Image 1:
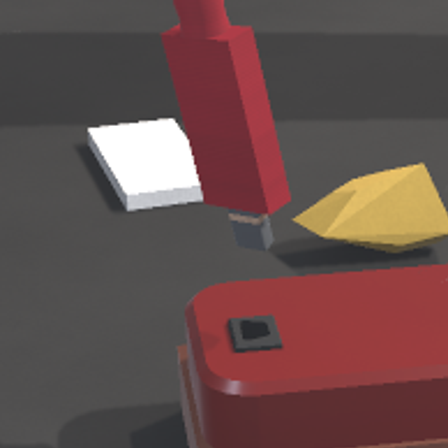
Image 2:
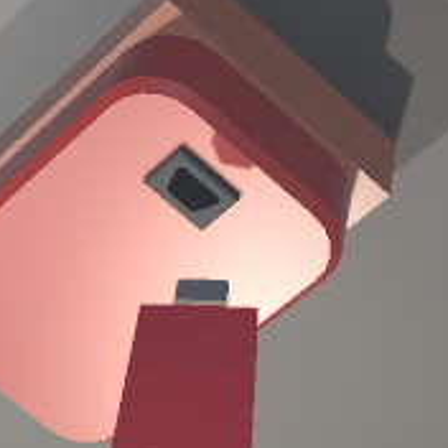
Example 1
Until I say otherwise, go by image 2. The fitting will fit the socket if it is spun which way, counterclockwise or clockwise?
clockwise
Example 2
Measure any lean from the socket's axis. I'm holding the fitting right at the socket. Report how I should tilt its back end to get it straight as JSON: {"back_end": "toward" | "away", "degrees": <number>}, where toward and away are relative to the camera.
{"back_end": "away", "degrees": 9}
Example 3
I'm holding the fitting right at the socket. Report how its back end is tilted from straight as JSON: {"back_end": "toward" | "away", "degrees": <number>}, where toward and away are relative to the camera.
{"back_end": "toward", "degrees": 9}
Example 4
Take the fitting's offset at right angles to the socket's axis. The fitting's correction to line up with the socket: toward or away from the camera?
Toward
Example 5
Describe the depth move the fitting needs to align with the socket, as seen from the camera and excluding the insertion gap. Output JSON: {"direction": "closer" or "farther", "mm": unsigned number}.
{"direction": "closer", "mm": 4.7}
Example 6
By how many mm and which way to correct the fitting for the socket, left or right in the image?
5.1 mm left
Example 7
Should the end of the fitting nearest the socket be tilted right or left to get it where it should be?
right
